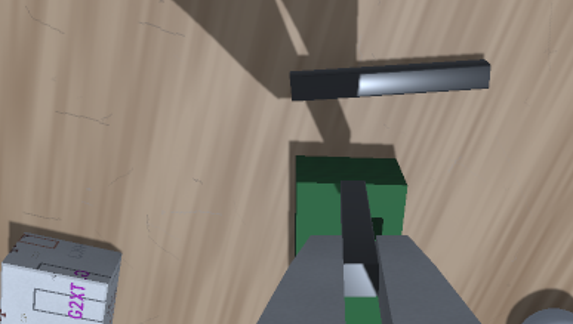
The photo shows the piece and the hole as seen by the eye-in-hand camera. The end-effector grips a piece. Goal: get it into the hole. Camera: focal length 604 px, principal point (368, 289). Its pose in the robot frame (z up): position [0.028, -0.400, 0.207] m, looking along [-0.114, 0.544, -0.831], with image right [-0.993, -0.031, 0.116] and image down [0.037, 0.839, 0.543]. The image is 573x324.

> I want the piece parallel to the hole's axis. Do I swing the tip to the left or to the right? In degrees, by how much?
Left, 2°

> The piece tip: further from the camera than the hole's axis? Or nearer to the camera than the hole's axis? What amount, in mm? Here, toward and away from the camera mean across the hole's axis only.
Nearer, 15 mm

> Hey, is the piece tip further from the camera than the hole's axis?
No

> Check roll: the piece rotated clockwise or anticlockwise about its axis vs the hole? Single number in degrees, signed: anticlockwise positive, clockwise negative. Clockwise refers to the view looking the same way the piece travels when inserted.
3

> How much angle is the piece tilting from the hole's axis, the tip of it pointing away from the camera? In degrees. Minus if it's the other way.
8

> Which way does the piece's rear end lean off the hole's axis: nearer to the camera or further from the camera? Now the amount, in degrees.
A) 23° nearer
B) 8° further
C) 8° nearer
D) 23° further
C

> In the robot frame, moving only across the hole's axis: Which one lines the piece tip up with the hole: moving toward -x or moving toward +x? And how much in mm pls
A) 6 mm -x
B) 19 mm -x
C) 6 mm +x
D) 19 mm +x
A

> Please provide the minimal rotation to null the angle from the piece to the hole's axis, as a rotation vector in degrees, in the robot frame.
[-7, -4, 0]

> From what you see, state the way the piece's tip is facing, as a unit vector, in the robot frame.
[-0.07, 0.12, -0.99]

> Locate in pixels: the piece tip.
(352, 192)

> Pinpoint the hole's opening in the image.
(370, 228)

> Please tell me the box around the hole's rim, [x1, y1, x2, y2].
[357, 217, 383, 239]

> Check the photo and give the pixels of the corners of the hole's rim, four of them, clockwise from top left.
(358, 217), (383, 217), (381, 239), (357, 239)

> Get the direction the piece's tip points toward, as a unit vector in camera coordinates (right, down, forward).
[-0.05, -0.44, 0.90]

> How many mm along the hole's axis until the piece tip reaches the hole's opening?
5 mm

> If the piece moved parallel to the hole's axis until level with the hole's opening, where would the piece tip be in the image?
(351, 185)
